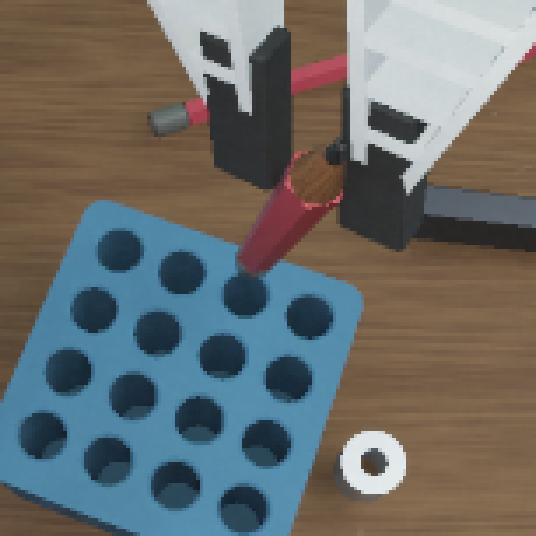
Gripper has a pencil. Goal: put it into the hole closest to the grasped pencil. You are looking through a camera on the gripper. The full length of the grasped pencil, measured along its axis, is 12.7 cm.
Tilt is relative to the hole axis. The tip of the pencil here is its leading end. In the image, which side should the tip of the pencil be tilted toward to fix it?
Right
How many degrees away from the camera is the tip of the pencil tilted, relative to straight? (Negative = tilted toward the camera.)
14°
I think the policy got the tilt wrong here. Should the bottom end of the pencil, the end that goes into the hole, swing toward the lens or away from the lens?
toward
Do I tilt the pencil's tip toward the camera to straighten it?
Yes.
